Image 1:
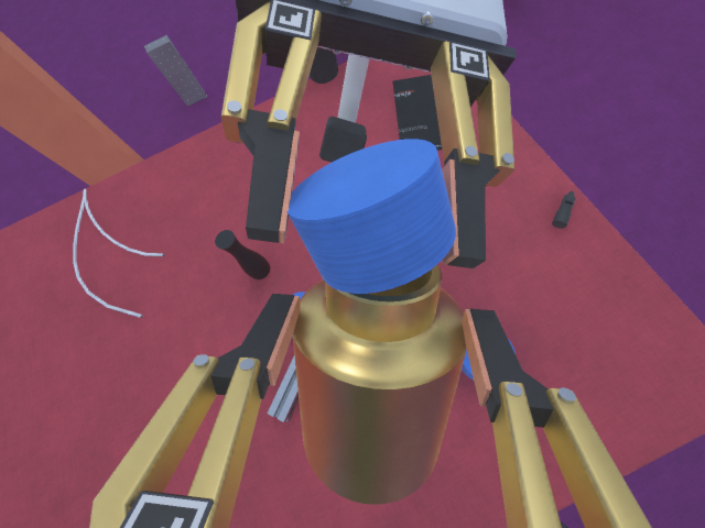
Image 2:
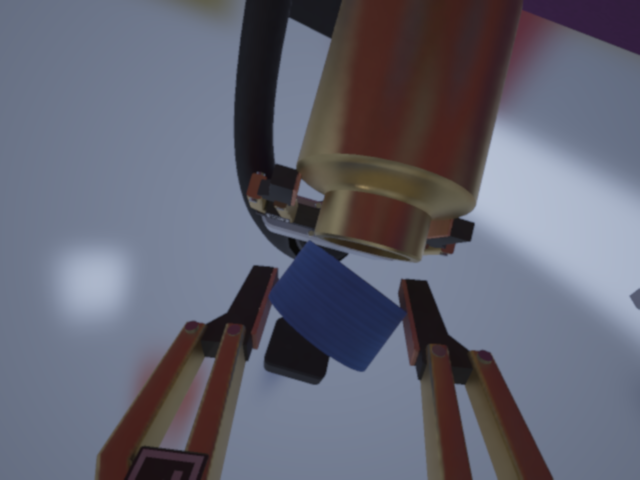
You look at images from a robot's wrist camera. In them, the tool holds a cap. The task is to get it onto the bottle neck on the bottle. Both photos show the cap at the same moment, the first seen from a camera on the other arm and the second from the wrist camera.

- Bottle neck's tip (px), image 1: (383,266)
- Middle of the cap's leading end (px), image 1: (384,245)
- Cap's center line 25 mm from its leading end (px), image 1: (361,184)
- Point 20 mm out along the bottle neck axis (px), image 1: (386,220)
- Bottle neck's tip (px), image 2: (365,249)
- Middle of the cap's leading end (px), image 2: (356,275)
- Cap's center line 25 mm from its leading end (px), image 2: (321,322)
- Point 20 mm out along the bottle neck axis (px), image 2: (353,296)
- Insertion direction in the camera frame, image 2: [0.26, -0.96, 0.08]
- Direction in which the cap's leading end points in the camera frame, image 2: [0.60, -0.80, 0.03]
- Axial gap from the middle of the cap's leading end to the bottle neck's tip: 0.0114 m
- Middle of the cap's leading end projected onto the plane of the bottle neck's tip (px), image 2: (363,249)
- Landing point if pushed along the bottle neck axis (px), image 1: (382,271)

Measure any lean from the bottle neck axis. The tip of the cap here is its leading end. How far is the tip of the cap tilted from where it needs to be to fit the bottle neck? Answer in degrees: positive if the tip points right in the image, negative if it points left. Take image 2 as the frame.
+22°

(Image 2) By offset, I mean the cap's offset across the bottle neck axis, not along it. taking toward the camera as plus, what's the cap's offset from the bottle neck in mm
-3.3 mm

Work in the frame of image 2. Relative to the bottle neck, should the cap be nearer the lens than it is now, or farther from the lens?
Nearer

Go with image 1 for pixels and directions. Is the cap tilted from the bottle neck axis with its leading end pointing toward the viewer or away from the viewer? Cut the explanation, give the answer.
Away

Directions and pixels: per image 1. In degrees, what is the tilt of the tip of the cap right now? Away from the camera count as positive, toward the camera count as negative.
+5°
